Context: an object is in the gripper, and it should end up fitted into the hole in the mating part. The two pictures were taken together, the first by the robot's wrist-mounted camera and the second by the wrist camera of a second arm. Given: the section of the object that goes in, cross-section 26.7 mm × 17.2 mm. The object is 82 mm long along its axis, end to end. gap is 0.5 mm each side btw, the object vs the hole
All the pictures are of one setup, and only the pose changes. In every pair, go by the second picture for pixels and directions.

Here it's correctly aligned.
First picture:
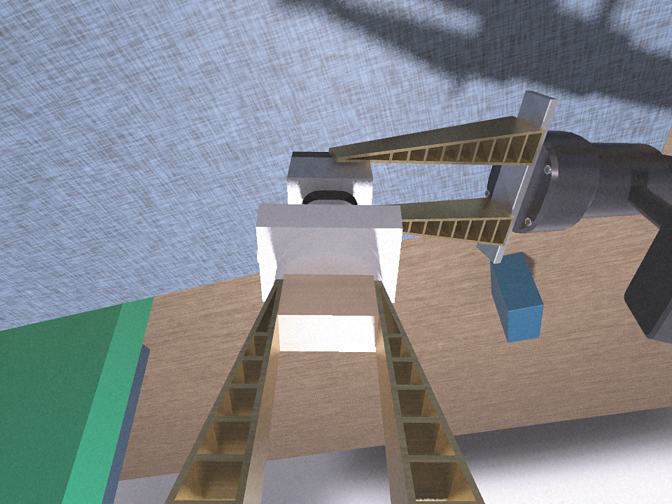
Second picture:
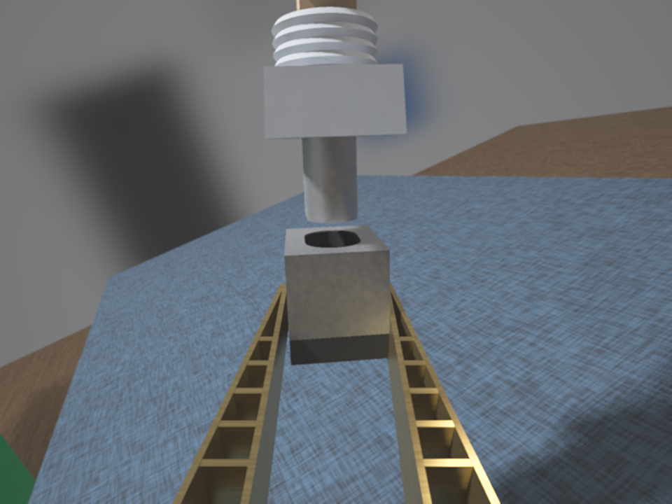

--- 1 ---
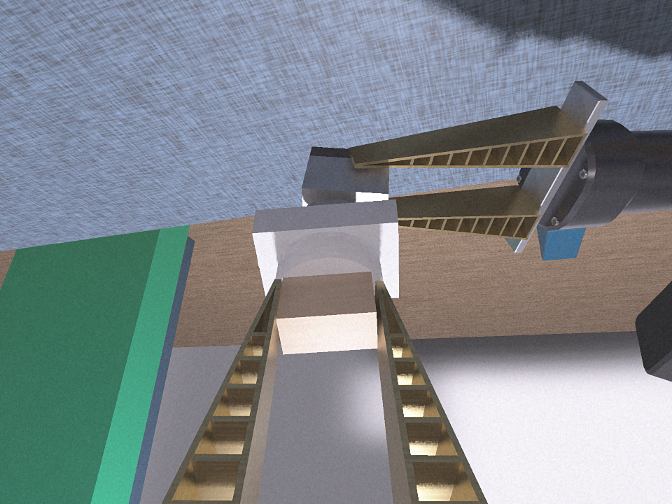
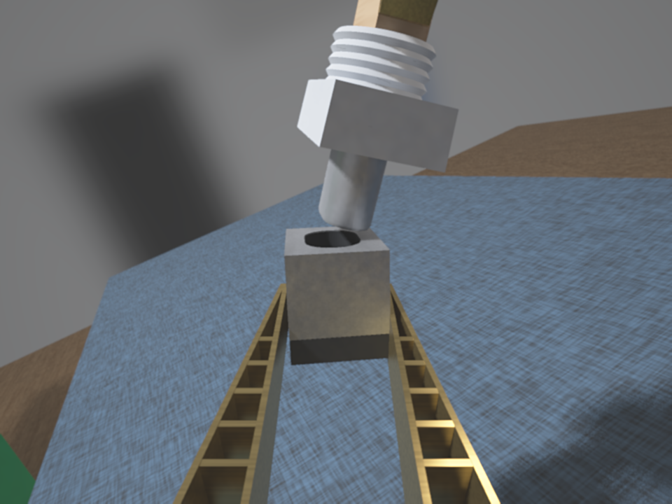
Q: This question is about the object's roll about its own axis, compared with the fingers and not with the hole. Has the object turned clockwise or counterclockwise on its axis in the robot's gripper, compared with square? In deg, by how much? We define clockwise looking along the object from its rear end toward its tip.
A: 6° counterclockwise
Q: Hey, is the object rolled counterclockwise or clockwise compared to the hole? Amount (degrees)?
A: 6° counterclockwise
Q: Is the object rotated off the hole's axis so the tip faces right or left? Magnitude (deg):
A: 14° left
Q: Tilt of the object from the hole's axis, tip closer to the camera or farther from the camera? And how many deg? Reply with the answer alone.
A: 5° farther
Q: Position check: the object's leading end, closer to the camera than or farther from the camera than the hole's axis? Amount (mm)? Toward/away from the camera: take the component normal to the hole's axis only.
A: 7.1 mm farther
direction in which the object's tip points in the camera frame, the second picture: [-0.22, 0.93, 0.30]

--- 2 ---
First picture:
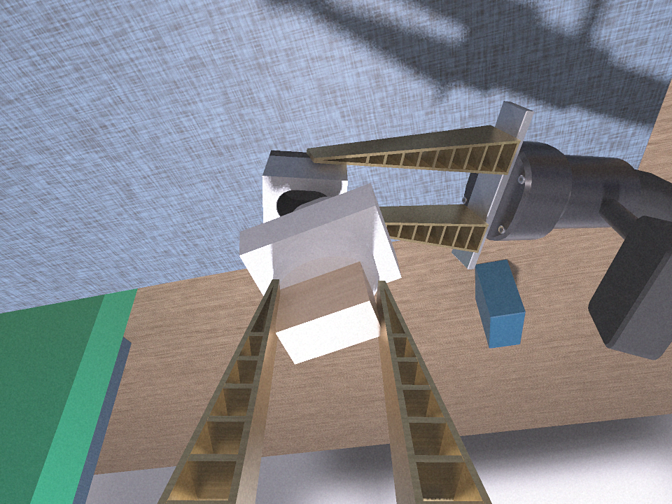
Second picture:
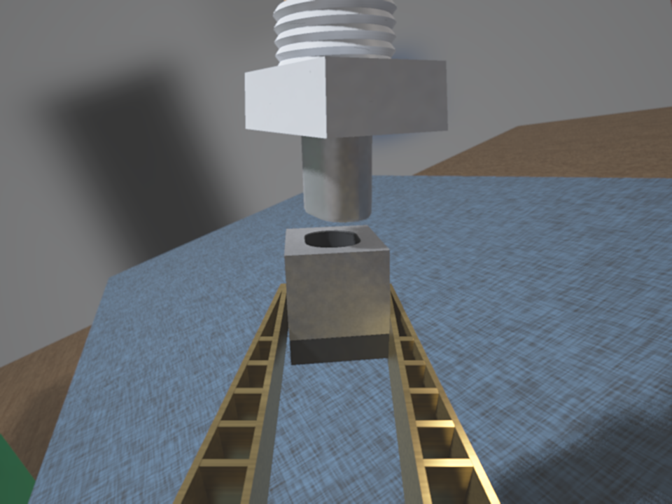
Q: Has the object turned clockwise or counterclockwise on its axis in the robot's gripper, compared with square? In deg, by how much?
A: 21° counterclockwise
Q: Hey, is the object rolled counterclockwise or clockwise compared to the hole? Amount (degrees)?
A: 24° counterclockwise
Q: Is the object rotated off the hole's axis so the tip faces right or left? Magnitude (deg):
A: 1° left
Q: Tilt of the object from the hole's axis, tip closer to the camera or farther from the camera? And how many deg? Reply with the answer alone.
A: 5° farther
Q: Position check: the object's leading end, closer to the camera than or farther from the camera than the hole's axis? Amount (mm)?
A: 6.8 mm closer
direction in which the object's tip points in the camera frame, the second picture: [0.02, 0.95, 0.31]
